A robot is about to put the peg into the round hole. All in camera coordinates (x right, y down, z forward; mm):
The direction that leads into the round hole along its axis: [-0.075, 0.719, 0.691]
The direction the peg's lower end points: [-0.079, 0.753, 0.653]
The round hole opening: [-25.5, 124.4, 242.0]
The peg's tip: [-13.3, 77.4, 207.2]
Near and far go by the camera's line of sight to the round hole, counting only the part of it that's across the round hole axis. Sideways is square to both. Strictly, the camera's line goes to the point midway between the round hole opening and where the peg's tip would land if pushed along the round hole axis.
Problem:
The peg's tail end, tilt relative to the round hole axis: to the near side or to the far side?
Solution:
far side
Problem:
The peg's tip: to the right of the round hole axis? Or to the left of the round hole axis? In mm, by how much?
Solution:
right, 7.9 mm
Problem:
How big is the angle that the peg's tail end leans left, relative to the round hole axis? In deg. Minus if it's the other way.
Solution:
0
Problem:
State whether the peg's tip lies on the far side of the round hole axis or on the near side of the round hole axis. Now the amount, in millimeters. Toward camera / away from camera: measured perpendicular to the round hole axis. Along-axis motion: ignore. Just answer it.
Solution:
far side, 7.2 mm
